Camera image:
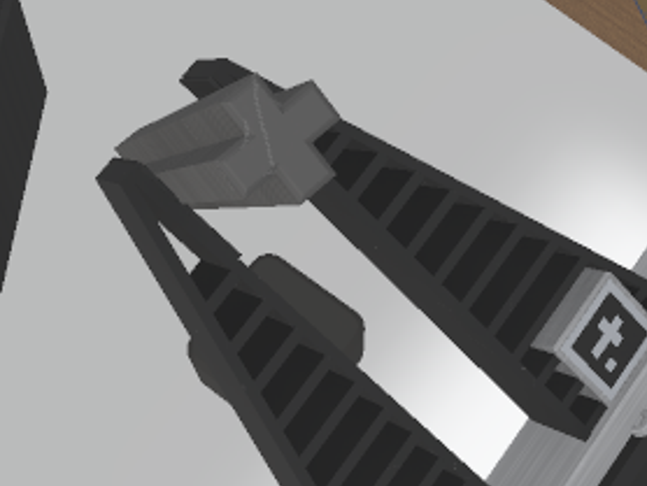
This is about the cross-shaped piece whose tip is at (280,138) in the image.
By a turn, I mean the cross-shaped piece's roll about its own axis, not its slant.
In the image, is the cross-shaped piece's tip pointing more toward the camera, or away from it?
toward
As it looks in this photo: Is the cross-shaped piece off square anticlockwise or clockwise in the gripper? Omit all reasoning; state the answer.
clockwise
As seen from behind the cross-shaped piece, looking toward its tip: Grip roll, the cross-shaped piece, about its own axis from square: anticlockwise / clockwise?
anticlockwise
